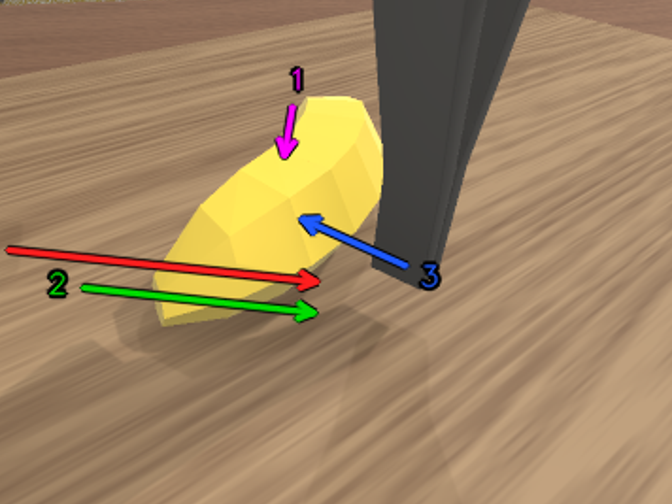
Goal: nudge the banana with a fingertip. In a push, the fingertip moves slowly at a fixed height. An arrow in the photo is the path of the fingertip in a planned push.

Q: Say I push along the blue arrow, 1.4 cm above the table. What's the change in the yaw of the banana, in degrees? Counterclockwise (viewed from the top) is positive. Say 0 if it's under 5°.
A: -15
